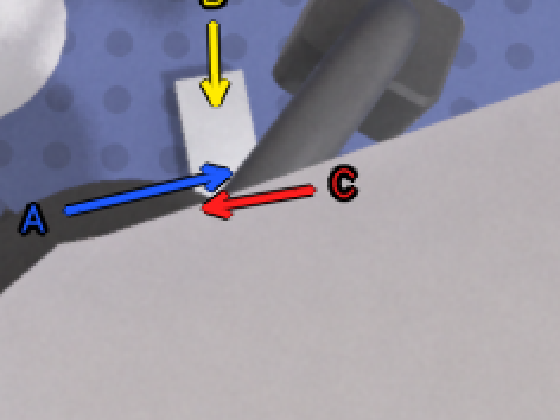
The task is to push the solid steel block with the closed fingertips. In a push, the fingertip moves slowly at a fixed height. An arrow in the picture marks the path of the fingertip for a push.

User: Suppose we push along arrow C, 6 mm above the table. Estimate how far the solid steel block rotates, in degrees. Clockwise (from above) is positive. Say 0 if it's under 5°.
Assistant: 62

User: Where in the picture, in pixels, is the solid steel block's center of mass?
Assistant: [218, 141]

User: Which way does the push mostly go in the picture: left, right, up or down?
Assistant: left
